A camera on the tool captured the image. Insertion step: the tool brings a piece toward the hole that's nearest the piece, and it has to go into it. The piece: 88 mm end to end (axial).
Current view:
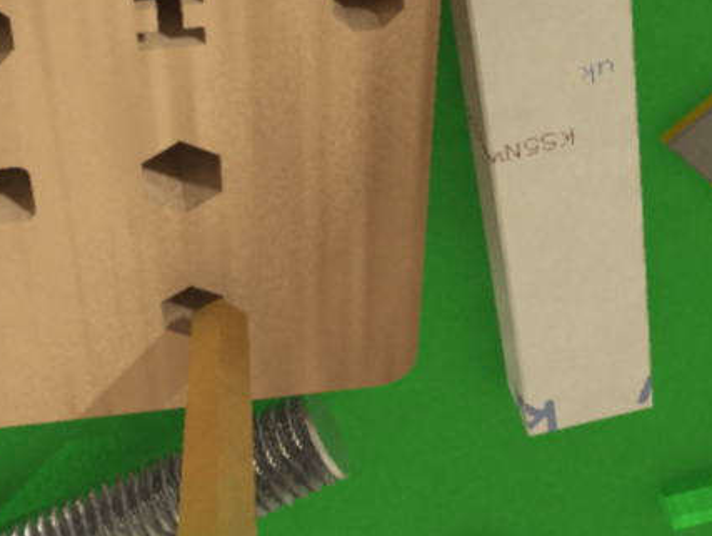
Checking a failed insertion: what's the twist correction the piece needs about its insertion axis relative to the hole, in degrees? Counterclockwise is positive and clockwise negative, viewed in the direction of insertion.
4°
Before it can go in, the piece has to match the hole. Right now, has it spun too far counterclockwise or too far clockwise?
clockwise
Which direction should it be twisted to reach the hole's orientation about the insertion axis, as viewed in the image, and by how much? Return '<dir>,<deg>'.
counterclockwise,4
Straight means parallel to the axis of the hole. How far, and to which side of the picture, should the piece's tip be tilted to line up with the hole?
4° to the left
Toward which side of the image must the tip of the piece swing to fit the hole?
Left
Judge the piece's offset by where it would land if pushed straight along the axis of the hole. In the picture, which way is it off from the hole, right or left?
right
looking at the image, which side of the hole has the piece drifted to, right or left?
right
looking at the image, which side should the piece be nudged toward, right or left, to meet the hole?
left
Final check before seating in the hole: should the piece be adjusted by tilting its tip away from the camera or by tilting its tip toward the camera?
It should be adjusted by tilting its tip 20° toward the camera.
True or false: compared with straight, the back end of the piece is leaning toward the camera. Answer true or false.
true
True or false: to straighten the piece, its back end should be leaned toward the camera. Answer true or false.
false
